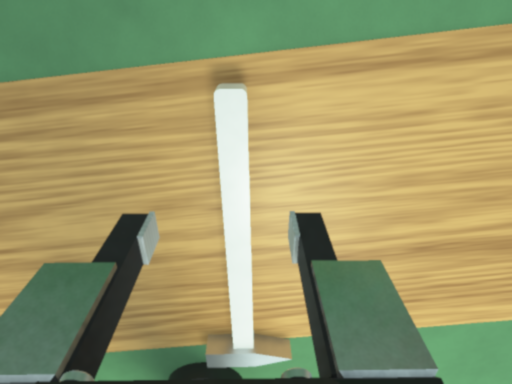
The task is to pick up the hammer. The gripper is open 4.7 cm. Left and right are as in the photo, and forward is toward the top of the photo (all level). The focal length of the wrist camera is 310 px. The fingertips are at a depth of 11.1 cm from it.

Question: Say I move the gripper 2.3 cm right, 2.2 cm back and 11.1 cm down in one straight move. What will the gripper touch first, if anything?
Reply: The hammer
